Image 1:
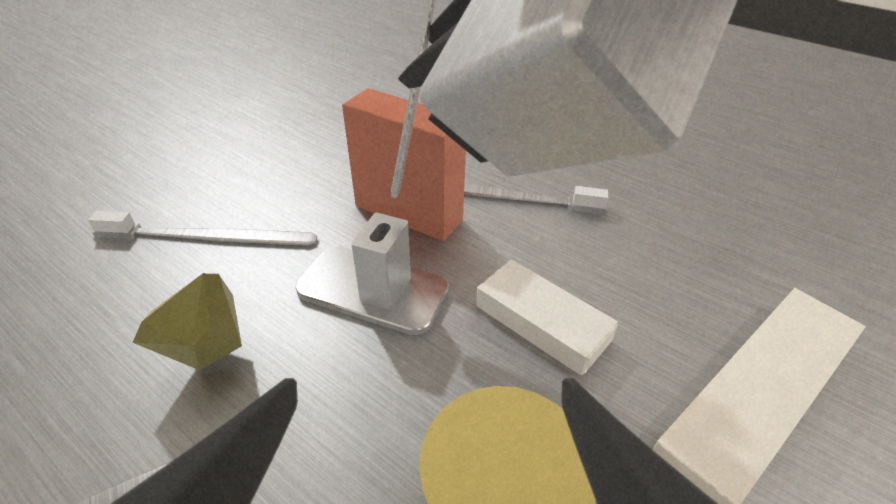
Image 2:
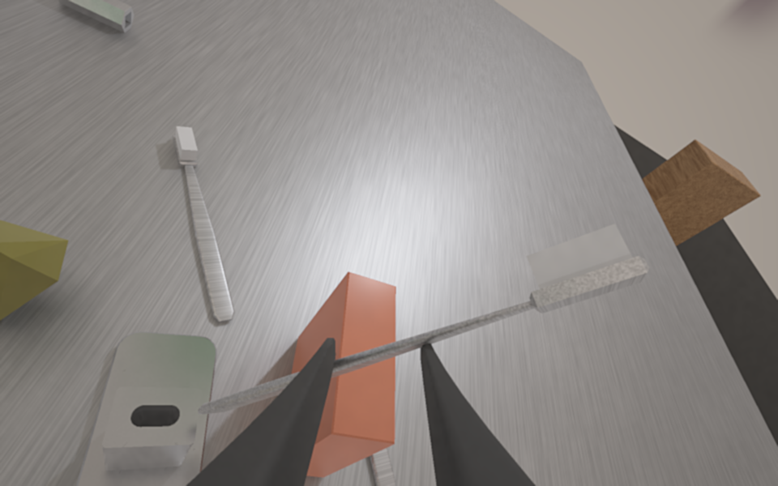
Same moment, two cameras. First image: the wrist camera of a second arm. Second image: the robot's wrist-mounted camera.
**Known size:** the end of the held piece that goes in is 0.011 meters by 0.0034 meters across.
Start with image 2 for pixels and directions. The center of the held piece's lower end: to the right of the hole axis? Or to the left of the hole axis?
right
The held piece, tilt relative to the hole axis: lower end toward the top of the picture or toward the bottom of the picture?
down
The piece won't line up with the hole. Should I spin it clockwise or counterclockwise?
Spin it 13° clockwise.
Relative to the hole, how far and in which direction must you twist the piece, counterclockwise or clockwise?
Twist it 13° clockwise.
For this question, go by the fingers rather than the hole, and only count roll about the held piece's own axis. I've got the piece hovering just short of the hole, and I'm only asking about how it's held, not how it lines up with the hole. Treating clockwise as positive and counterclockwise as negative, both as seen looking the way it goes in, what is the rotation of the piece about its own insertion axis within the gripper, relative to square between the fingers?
-29°
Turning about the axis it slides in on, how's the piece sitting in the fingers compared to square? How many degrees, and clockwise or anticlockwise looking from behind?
29 degrees anticlockwise
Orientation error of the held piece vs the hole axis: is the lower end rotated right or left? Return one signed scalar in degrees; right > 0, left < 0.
-33
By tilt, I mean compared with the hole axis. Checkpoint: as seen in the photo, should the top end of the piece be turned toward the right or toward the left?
left
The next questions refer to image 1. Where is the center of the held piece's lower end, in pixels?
(394, 197)
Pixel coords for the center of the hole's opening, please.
(380, 232)
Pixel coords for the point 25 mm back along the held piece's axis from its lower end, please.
(404, 147)
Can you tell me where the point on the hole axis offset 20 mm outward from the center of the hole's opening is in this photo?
(377, 200)
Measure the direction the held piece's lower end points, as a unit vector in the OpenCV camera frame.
[-0.21, 0.96, 0.18]
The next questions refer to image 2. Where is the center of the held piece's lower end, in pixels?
(206, 410)
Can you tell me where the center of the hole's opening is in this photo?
(155, 415)
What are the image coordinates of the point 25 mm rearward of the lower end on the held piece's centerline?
(263, 391)
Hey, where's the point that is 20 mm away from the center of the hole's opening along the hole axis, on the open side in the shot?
(160, 398)
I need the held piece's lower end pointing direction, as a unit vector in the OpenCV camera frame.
[-0.88, 0.37, 0.31]
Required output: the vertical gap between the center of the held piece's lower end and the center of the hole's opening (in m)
0.0121 m
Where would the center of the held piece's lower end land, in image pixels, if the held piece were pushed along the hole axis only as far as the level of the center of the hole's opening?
(201, 419)
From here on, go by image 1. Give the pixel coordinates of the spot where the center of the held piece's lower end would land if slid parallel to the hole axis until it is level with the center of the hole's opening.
(395, 216)
